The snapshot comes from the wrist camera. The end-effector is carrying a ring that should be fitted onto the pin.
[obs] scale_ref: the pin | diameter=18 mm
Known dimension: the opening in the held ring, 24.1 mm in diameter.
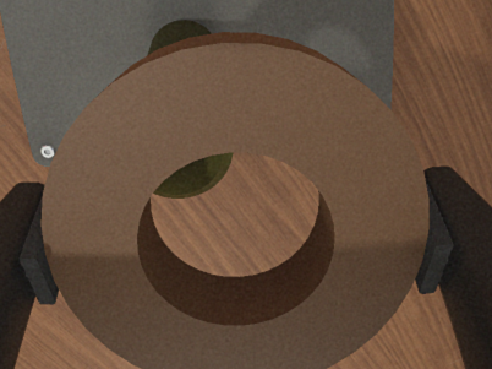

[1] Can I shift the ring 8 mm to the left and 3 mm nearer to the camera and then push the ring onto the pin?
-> Not yet. Swing the ring's tail end 3.0 deg to the right and 7.5 deg further from the camera, pivoting on its leading end. Then make that move, and guide it straight on.
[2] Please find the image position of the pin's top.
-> (176,155)
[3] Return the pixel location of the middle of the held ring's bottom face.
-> (234,205)
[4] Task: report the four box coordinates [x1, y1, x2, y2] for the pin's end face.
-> [130, 112, 221, 194]
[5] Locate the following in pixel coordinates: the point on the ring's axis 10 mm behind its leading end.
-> (235,239)
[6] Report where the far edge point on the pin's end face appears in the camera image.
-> (178,194)
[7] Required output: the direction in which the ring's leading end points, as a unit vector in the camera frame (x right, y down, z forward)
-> [0.09, -0.32, 0.94]
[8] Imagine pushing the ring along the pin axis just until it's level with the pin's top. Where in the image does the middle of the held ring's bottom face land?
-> (230,171)
